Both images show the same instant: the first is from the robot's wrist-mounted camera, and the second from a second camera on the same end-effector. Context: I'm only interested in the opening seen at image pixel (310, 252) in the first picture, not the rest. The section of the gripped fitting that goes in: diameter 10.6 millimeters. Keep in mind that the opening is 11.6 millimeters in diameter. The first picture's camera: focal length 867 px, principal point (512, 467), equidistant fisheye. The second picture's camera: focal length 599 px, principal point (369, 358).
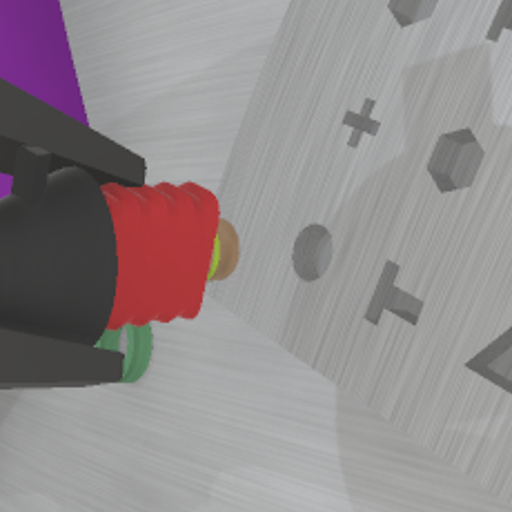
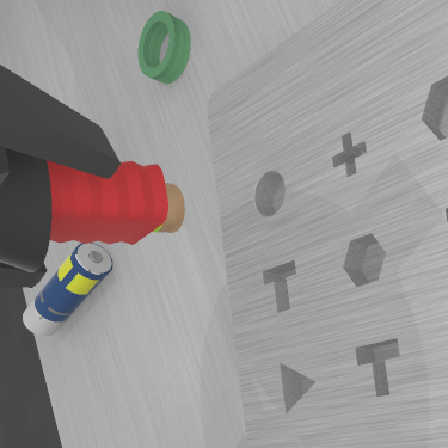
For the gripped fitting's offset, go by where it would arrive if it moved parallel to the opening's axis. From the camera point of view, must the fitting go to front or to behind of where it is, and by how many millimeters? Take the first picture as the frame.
To behind, 9.9 mm
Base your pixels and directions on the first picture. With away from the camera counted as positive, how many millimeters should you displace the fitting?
9.9 mm
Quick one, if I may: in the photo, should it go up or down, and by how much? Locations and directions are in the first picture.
Up, 2.0 mm
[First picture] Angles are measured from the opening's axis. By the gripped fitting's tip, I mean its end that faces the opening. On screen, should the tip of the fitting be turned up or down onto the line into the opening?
down
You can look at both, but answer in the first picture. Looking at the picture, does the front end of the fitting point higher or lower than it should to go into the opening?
higher
